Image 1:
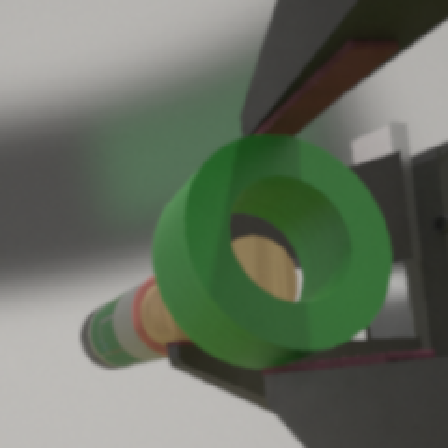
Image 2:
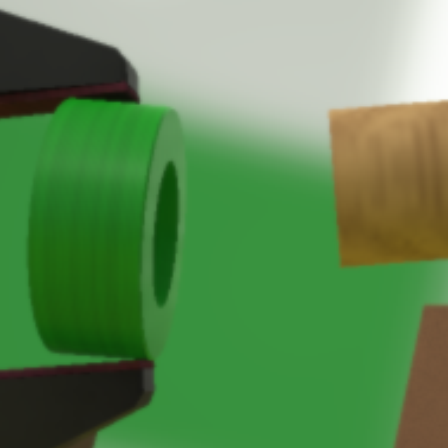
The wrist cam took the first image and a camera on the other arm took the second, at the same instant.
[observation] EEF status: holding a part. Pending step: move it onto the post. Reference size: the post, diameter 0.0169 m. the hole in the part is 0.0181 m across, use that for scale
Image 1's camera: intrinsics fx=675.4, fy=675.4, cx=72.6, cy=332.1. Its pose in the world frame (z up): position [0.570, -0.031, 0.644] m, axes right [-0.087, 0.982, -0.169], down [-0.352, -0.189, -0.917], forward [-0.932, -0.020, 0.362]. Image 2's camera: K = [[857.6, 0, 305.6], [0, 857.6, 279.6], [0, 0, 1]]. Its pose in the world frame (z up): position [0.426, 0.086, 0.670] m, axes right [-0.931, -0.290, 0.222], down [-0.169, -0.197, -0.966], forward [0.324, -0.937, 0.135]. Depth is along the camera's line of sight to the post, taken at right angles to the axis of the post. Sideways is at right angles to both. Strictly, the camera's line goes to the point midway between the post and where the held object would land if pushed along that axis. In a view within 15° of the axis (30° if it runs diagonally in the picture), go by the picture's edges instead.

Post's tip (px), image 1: (256, 281)
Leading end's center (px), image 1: (248, 268)
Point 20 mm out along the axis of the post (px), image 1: (315, 258)
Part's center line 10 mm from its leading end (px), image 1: (284, 242)
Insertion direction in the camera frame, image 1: [-0.20, 0.10, 0.98]
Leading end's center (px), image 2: (166, 234)
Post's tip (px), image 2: (334, 189)
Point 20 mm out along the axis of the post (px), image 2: (150, 204)
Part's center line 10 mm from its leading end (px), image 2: (84, 228)
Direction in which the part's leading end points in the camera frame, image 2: [1.00, 0.08, 0.00]
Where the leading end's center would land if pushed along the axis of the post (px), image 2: (337, 220)
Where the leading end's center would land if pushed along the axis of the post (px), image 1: (196, 291)

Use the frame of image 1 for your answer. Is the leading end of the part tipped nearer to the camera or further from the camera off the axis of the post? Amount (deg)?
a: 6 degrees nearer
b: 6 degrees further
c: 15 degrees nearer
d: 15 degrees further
a

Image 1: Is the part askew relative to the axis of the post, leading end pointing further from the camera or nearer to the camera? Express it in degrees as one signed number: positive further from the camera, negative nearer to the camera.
-6

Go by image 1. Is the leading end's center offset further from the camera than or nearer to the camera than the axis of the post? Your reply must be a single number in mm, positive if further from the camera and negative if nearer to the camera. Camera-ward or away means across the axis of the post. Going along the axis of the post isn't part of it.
-11.6

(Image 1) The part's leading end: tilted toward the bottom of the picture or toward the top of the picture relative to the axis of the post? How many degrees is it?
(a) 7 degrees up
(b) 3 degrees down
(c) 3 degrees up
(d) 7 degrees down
d

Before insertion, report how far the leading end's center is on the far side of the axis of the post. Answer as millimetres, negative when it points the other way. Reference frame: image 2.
11.3

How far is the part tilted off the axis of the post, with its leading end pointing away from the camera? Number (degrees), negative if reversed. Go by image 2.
2

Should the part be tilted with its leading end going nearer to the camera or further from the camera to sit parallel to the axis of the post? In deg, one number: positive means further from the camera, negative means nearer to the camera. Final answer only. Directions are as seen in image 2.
-2
